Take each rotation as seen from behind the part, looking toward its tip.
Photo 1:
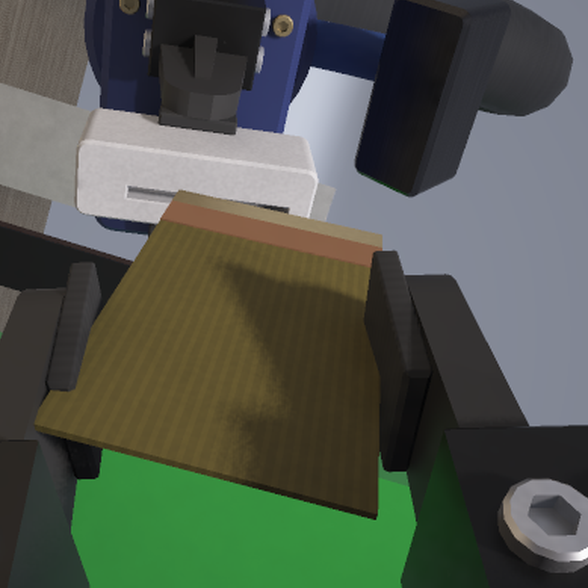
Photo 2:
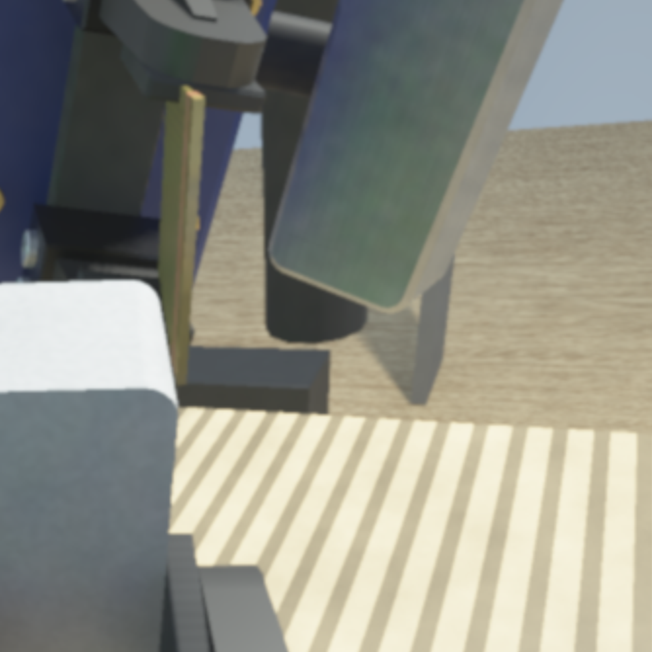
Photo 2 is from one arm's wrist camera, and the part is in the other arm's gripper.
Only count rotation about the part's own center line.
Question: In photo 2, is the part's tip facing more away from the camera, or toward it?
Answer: toward
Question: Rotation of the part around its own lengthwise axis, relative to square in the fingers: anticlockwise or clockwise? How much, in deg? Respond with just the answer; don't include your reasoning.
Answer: clockwise, 11.4°
